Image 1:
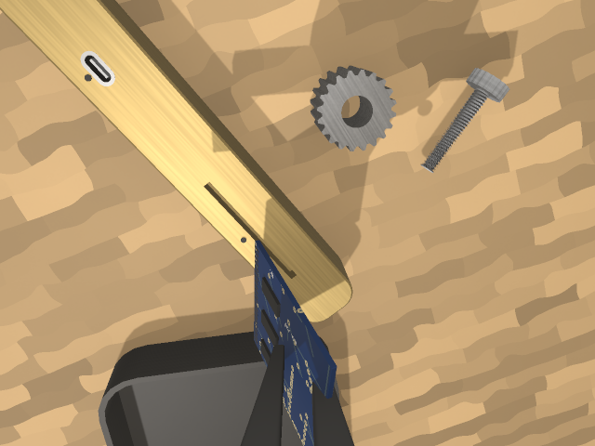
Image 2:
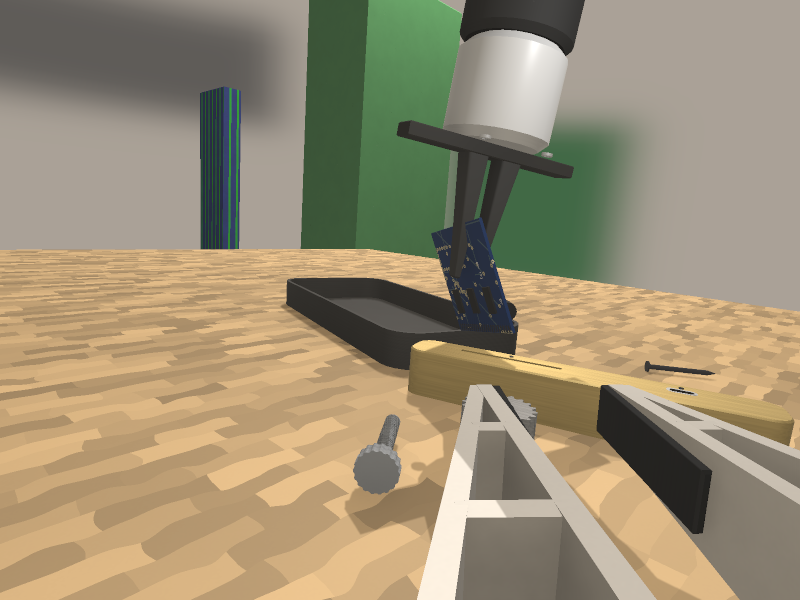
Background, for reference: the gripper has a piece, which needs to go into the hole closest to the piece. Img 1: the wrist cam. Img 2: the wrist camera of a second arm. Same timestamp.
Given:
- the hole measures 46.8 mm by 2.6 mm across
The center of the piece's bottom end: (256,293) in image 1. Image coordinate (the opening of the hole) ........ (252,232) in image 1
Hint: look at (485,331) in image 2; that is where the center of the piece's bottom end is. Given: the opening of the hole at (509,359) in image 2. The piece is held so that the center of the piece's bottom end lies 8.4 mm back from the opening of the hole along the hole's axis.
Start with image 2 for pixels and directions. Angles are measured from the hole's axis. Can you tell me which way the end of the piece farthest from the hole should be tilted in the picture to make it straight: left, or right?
Right
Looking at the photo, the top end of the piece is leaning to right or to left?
left
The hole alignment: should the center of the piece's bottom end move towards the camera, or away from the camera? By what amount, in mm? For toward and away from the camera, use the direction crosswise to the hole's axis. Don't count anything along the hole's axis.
towards, 14.9 mm
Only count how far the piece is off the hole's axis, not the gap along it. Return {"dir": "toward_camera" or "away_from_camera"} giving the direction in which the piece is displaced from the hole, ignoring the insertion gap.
{"dir": "away_from_camera"}
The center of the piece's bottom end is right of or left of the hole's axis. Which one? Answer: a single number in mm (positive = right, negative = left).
-12.4
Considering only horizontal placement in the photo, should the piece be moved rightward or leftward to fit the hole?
It should be moved rightward.
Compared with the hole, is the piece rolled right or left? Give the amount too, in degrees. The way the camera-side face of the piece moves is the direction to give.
left, 39°
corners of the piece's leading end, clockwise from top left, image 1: (254,241), (259,240), (257,337), (253,338)
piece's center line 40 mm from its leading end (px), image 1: (303,382)
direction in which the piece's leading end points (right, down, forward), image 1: [-0.40, -0.53, 0.75]
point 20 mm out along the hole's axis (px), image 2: (514,317)
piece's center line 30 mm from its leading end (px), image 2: (468,273)
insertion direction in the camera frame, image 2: [-0.07, 0.98, 0.17]
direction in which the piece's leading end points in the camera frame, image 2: [0.30, 0.95, 0.11]
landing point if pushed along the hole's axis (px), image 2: (484,347)
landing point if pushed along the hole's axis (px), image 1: (255,281)
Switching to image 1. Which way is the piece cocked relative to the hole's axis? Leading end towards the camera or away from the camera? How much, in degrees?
towards, 13°
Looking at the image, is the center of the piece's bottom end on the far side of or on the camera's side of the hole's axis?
far side
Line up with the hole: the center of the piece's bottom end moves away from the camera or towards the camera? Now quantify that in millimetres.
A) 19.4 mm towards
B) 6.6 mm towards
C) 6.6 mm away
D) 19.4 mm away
A
